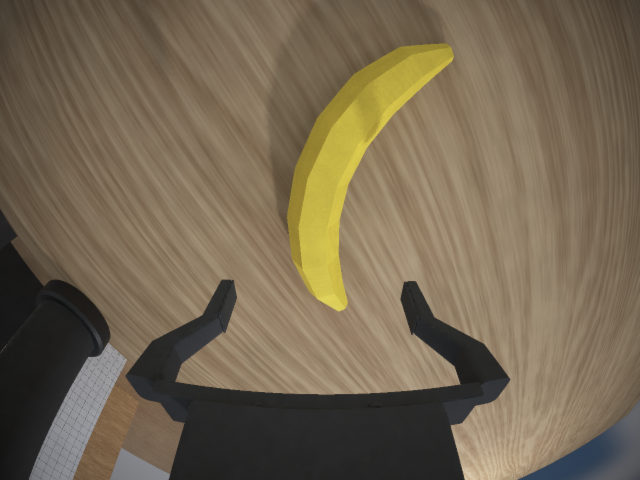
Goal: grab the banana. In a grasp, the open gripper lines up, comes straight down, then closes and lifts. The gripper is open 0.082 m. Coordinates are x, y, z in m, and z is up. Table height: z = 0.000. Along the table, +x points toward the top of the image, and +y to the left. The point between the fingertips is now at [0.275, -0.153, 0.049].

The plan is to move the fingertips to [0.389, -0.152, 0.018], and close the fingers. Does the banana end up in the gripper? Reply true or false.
false

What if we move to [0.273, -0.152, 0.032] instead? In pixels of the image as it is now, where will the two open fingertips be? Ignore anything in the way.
[241, 272] and [392, 273]
